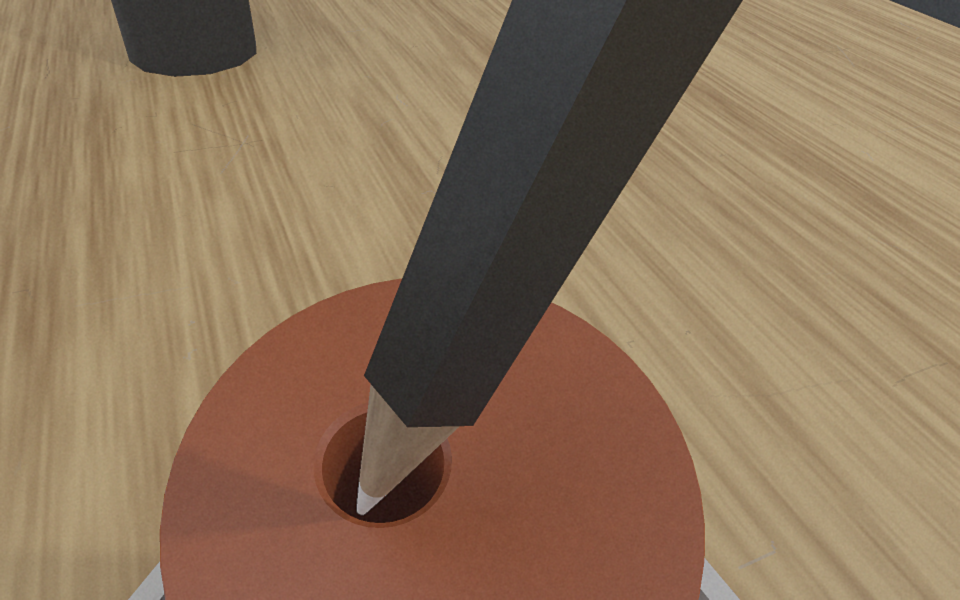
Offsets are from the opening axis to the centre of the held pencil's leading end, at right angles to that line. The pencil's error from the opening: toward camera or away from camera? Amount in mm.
Toward camera, 4 mm.
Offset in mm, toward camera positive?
4 mm
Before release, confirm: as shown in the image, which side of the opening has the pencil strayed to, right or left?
Left
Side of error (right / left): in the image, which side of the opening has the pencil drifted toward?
Left
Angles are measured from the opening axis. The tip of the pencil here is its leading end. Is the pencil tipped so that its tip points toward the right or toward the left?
Its tip points toward the left.
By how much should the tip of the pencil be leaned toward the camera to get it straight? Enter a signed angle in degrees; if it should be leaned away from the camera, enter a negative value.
-2.8°
